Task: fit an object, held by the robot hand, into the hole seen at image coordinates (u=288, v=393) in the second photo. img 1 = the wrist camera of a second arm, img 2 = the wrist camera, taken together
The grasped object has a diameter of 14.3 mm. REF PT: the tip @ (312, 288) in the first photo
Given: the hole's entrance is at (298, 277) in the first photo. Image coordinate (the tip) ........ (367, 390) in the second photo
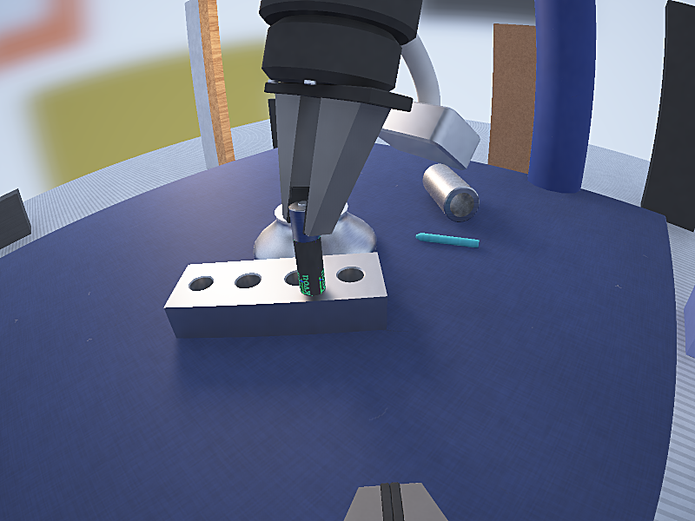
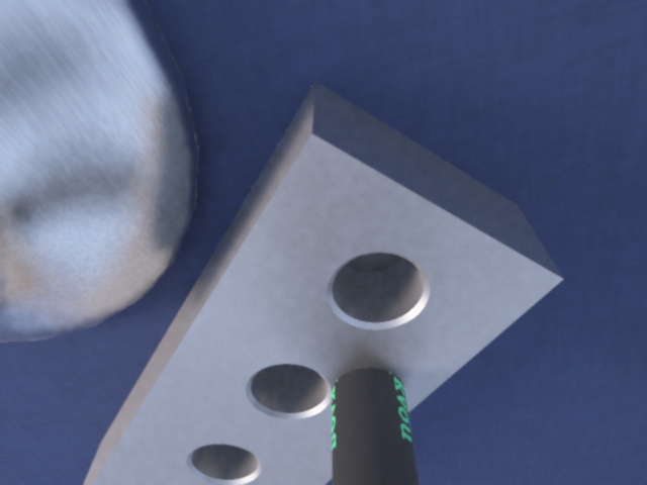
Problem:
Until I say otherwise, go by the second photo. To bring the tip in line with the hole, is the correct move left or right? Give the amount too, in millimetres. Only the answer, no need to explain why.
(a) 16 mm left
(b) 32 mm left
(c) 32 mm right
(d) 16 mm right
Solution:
a
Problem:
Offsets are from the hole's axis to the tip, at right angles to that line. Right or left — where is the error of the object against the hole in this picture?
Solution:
Right
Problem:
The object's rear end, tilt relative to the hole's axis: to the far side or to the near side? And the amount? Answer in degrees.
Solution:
0.0°
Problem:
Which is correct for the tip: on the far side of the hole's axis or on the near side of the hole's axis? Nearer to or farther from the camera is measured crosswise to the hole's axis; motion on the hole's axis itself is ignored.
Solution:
Near side
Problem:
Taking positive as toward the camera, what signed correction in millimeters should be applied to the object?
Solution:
-1 mm
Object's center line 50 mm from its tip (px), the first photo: (303, 205)
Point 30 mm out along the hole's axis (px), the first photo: (292, 231)
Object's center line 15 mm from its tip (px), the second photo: (373, 462)
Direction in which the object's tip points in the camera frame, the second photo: [0.01, -0.58, 0.82]
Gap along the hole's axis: 0 mm
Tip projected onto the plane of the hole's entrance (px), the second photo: (367, 390)
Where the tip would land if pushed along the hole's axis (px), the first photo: (313, 289)
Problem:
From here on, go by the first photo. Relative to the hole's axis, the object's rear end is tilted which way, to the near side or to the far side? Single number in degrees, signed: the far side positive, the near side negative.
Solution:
0.0
